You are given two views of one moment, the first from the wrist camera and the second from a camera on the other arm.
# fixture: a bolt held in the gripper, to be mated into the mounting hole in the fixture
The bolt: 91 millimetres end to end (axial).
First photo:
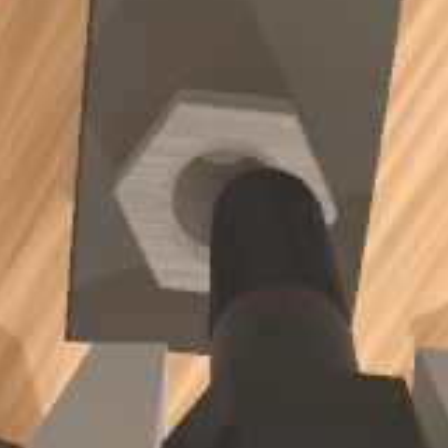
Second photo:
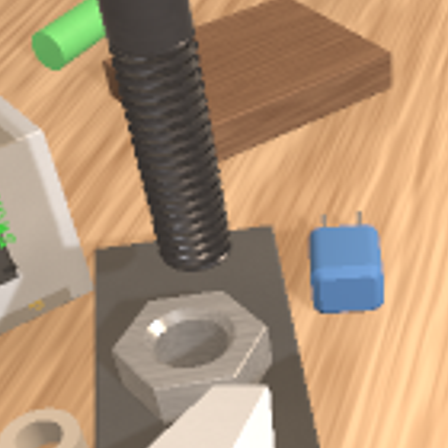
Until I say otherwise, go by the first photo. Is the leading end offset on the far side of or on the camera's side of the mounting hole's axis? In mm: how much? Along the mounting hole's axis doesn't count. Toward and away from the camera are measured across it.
Camera's side, 3 mm
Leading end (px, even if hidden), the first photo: [267, 219]
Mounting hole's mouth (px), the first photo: [225, 203]
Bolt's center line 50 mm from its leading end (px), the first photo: [283, 363]
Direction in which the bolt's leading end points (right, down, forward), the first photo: [0.06, -0.48, 0.87]
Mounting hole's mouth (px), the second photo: [189, 336]
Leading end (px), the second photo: [196, 251]
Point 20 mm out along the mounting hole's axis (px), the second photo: [172, 265]
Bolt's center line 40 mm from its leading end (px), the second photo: [158, 69]
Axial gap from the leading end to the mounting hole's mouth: 20 mm
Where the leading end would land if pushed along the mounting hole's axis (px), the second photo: [211, 321]
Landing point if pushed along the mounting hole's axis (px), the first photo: [262, 180]

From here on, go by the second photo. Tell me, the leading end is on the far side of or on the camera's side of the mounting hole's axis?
Far side

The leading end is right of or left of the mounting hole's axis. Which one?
Right
